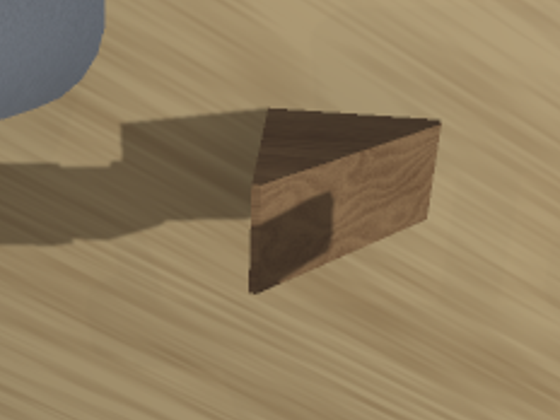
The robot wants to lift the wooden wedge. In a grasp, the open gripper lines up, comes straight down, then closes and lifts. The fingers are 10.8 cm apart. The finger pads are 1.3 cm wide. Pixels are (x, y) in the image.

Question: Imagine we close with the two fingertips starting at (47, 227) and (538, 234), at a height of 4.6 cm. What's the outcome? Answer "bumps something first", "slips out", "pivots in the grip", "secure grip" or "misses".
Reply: misses
